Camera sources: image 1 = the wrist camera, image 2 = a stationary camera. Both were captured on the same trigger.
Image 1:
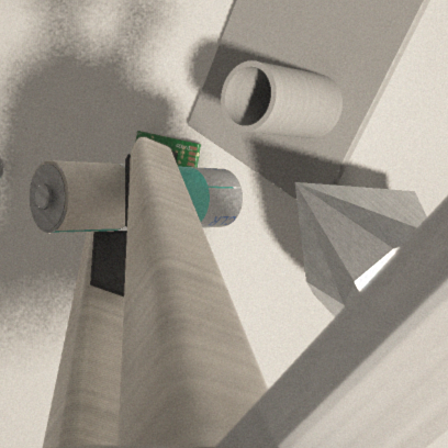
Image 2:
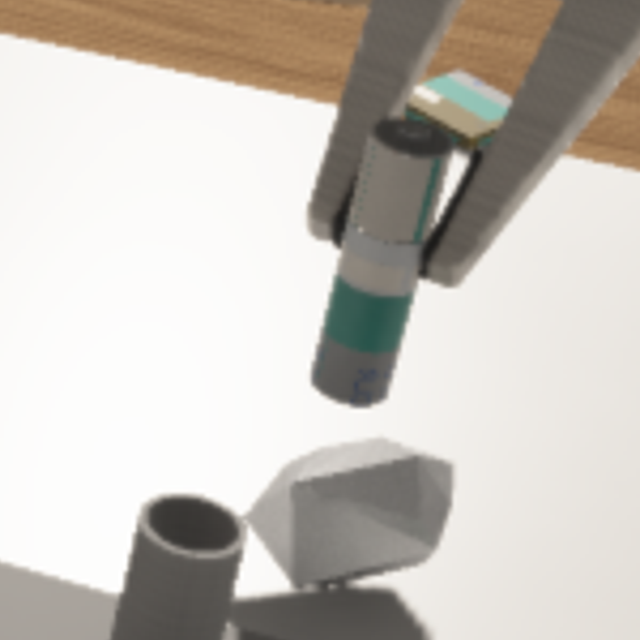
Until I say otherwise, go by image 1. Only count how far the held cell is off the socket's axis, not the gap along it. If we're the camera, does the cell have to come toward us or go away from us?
away from us
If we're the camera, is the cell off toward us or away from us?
toward us
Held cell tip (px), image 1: (221, 197)
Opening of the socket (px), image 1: (247, 96)
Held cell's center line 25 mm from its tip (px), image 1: (143, 197)
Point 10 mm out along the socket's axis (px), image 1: (222, 92)
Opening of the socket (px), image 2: (192, 524)
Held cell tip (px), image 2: (348, 386)
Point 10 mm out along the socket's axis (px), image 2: (203, 477)
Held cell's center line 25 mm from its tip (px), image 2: (379, 264)
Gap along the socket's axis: 0.021 m
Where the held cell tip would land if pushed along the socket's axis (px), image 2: (322, 486)
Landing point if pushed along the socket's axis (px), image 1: (276, 198)
